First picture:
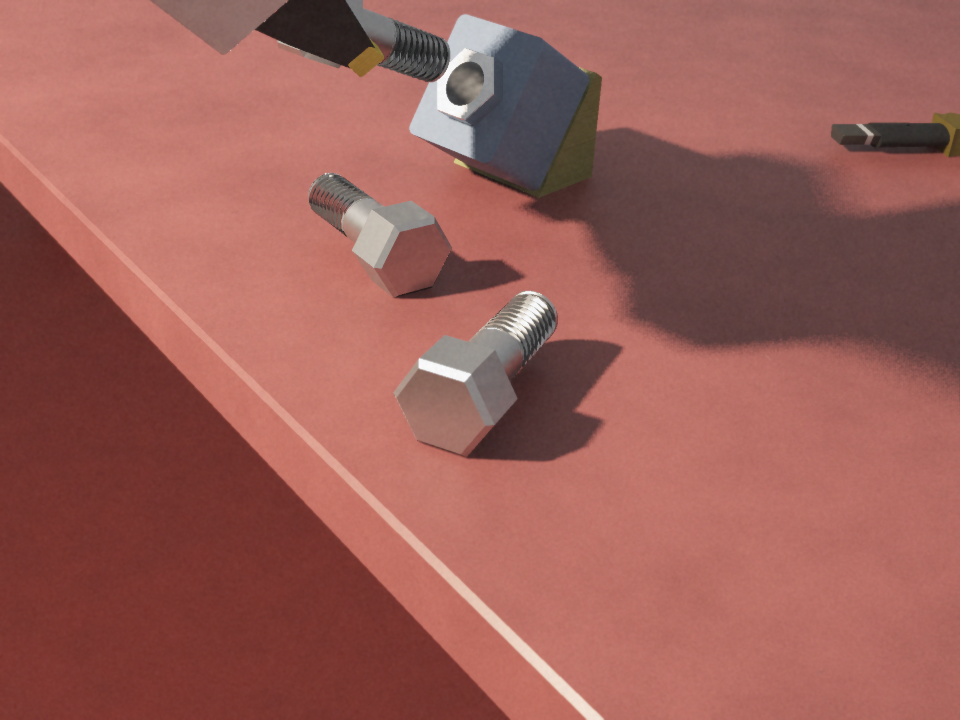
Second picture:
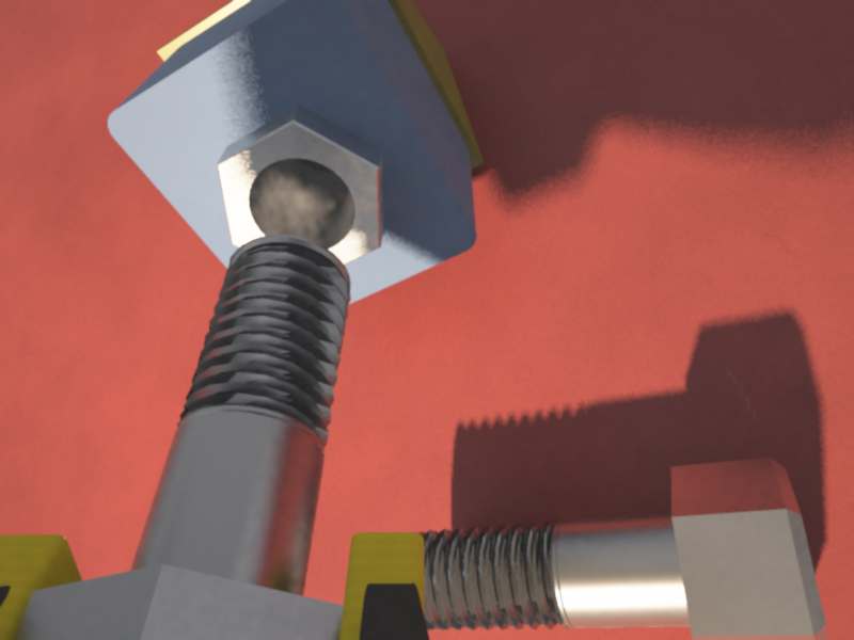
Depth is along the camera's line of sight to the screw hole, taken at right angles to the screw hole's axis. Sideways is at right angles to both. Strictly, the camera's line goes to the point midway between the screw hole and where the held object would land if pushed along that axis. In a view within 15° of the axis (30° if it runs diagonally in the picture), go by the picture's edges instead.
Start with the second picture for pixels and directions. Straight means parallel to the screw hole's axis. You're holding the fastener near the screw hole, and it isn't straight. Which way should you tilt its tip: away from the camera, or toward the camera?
away

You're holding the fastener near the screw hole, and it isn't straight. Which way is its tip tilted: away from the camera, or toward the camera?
toward

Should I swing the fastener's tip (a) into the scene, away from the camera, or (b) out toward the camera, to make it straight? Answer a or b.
a

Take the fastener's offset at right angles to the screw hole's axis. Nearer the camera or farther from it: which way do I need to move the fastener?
Farther from it.

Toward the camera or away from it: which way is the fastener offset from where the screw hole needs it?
Toward

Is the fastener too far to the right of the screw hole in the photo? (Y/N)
Y

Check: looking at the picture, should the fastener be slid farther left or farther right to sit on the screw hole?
Farther left
